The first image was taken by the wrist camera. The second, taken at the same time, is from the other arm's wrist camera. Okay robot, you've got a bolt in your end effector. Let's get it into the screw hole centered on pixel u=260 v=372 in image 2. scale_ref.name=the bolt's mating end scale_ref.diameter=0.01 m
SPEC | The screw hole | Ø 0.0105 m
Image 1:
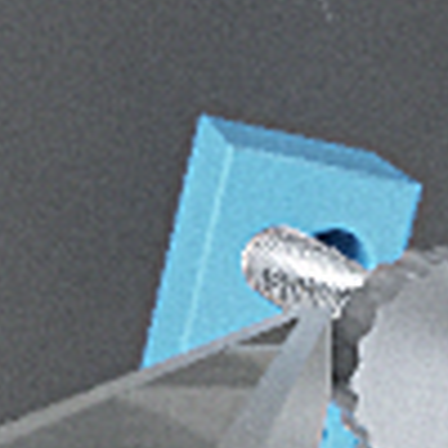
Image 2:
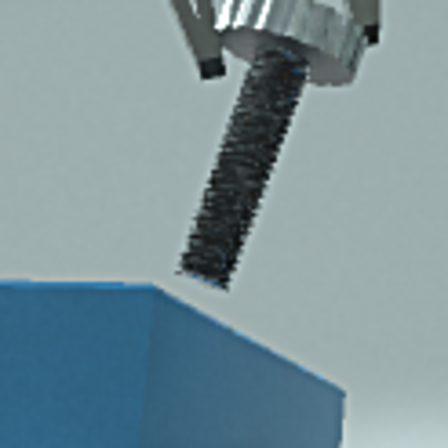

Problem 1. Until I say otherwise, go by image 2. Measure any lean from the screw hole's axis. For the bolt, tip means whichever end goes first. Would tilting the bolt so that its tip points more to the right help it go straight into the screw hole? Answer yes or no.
yes

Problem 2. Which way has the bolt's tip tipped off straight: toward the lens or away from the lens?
Away from the lens, by 5.0°.

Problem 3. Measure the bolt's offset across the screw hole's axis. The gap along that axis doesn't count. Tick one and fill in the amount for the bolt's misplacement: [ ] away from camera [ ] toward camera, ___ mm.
Away from camera, 6 mm

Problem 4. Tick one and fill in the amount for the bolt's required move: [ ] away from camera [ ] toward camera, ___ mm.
Toward camera, 6 mm

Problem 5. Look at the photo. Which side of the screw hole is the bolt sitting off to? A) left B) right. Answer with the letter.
A

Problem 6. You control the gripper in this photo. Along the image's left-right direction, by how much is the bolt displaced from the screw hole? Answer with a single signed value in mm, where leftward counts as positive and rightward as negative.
+11 mm
